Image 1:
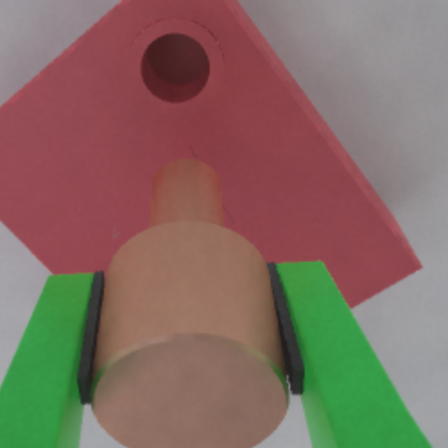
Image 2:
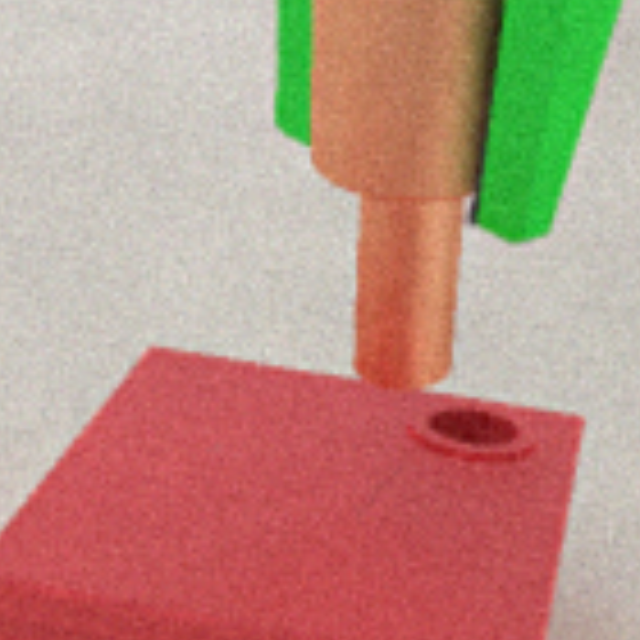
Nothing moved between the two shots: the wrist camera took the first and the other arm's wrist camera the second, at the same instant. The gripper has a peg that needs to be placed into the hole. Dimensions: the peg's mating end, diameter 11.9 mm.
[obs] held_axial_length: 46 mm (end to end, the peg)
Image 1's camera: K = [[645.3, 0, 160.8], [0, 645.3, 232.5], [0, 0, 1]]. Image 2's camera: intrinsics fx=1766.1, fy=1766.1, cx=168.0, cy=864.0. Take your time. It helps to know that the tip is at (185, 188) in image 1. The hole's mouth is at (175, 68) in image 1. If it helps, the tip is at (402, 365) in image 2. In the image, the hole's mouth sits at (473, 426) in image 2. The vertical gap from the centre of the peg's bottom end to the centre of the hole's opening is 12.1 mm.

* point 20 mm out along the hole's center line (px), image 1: (167, 99)

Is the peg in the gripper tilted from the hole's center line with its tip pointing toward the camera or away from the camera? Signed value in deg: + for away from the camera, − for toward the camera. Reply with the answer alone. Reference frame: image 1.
-9

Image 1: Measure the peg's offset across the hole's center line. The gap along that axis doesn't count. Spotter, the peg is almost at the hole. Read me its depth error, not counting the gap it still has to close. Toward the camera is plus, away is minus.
-17 mm

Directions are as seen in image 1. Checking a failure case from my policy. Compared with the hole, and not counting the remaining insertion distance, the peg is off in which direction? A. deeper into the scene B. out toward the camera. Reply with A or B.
A
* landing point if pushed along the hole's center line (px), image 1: (188, 163)
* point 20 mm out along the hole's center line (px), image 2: (501, 275)
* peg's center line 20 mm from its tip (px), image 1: (187, 261)
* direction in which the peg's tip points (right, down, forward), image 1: [0.02, -0.60, 0.80]
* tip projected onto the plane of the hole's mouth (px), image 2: (387, 459)
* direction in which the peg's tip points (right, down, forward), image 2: [0.04, 0.72, 0.70]
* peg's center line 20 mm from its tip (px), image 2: (411, 205)
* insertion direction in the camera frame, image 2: [-0.07, 0.81, 0.59]

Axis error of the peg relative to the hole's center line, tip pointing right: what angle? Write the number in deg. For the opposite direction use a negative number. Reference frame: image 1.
-4

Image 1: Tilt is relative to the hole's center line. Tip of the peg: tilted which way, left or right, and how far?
4° to the left
